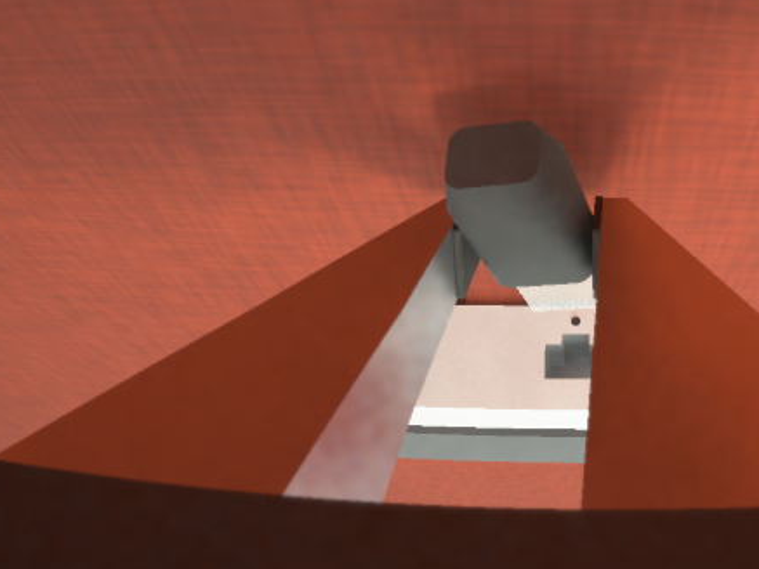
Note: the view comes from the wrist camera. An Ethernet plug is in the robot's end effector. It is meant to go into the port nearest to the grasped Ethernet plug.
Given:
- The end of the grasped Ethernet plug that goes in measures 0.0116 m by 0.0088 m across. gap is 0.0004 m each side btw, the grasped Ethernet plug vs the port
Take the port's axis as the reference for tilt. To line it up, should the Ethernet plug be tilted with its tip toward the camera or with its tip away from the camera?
Tilt it 4° with its tip away from the camera.
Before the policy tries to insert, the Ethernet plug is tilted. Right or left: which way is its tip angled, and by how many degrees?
Right, 10 degrees
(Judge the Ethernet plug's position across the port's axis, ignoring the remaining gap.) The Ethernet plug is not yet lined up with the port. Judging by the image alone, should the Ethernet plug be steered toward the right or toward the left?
Toward the left
